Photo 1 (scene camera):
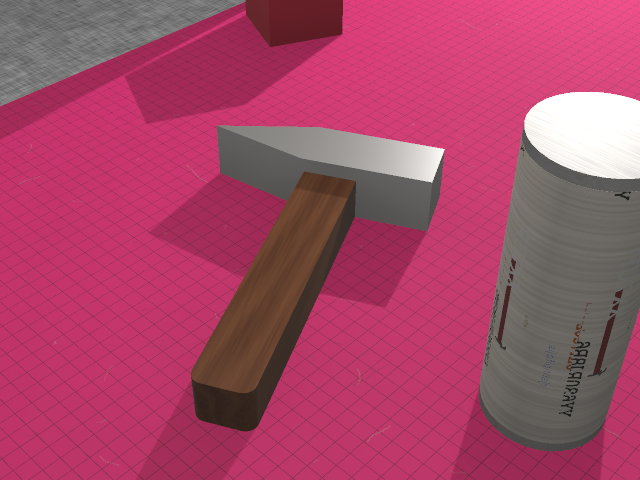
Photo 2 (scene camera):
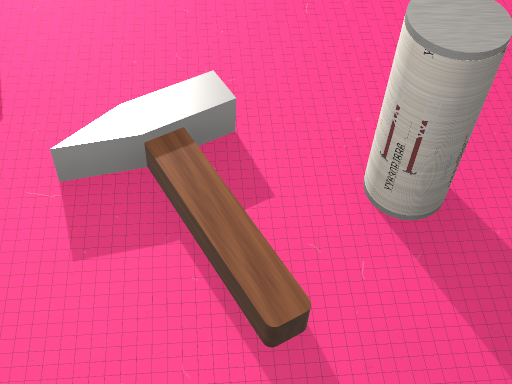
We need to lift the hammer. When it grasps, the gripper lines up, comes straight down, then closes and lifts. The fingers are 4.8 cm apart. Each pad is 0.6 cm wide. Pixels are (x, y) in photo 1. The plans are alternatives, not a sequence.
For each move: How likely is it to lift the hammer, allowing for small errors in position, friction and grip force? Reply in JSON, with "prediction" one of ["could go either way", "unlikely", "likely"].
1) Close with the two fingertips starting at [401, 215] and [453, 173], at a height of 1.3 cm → {"prediction": "unlikely"}
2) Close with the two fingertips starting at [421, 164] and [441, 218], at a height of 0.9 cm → {"prediction": "unlikely"}
